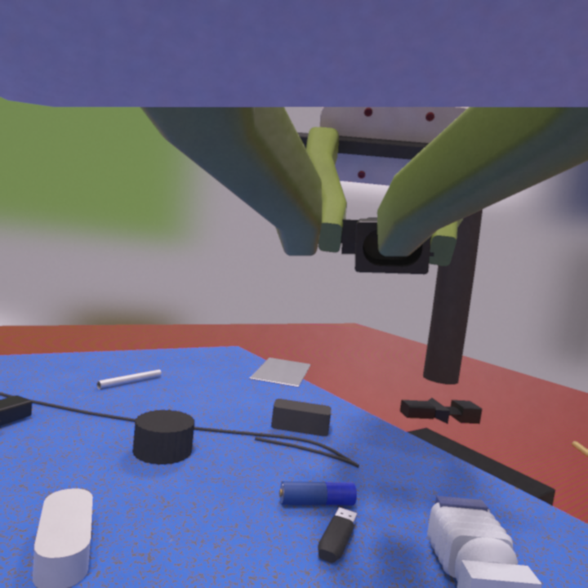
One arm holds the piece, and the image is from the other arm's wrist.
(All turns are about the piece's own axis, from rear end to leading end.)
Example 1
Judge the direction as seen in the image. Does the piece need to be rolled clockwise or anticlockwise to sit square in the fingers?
Clockwise
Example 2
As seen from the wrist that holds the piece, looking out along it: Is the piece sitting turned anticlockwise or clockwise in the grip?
Clockwise
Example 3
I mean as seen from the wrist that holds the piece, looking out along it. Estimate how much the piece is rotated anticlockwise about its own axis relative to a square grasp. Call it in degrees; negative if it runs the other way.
-5
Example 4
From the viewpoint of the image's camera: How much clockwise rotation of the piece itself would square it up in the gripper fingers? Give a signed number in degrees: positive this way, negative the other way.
5
